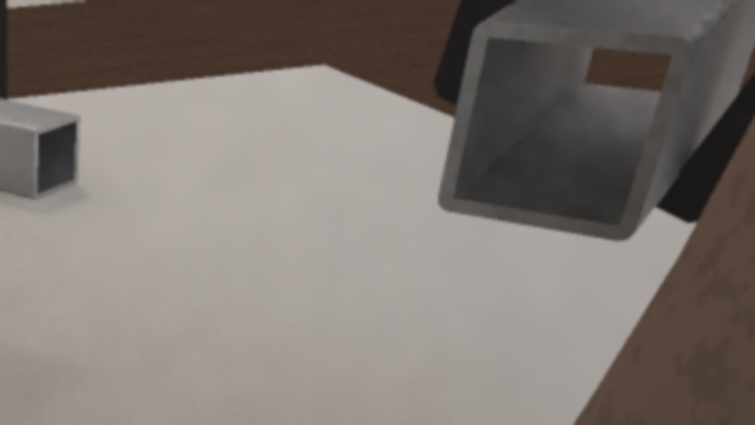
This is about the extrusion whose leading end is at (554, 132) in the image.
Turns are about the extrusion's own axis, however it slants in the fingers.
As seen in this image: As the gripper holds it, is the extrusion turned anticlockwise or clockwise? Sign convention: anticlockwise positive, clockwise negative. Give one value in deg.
19
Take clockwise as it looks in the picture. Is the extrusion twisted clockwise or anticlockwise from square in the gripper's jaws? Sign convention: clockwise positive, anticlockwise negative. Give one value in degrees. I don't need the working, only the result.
-19
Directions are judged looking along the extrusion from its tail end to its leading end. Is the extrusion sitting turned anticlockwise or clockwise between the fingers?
clockwise
